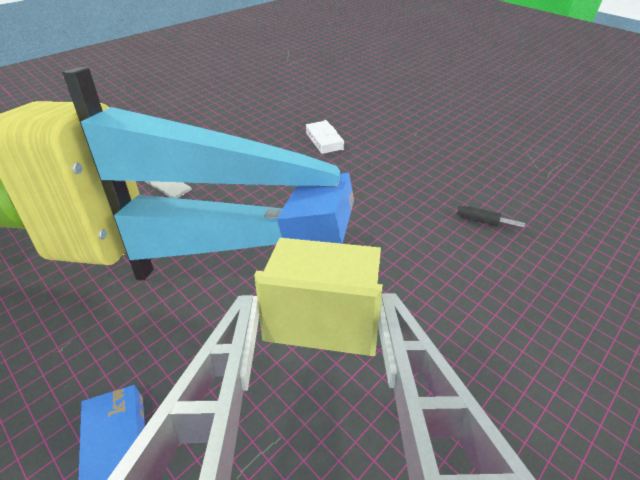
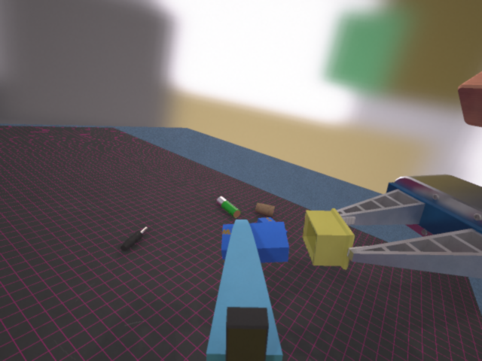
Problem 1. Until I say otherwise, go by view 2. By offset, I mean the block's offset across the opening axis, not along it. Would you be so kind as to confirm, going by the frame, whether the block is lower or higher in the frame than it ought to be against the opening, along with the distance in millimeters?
Lower, 3.6 mm
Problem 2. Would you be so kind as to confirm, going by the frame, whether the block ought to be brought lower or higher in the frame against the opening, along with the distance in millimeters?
Higher, 3.6 mm
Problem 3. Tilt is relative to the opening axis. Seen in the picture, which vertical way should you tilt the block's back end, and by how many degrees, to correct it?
Up, 4°
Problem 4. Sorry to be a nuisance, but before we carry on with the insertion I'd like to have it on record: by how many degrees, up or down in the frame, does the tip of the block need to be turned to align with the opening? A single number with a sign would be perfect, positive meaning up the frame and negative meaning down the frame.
-4°
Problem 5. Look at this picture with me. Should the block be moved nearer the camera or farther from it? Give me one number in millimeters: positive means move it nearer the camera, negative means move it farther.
-10.6 mm
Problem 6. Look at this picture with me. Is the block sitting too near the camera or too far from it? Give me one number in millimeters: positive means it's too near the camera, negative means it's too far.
+10.6 mm
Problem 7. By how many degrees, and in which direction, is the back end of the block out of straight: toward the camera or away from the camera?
3°, away from the camera
